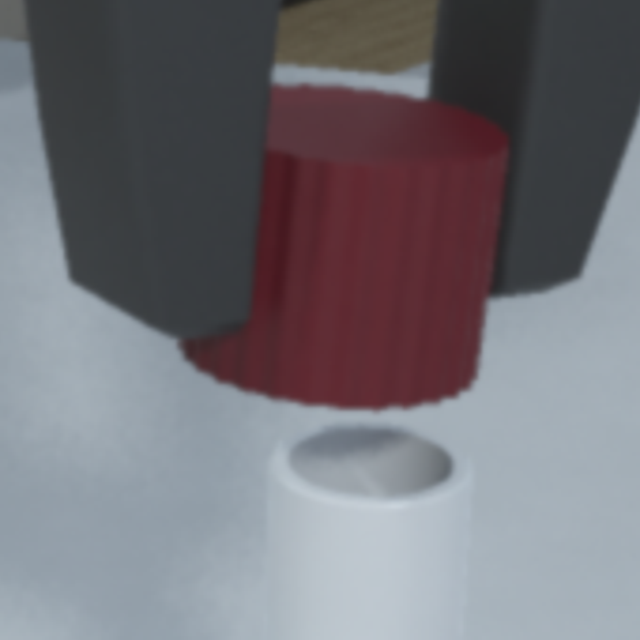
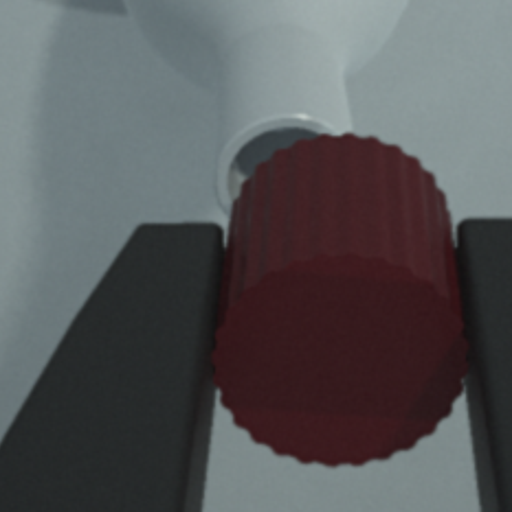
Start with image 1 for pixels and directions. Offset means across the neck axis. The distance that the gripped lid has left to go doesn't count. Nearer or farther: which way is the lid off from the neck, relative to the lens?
Nearer

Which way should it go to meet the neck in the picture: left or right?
Right

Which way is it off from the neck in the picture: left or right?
Left

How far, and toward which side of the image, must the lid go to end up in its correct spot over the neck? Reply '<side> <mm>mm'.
right 3.3mm

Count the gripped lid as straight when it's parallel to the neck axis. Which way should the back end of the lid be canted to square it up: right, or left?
It should be canted left.

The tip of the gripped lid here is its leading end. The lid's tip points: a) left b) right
a

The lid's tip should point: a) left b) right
b

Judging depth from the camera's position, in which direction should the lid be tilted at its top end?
Toward the camera's position
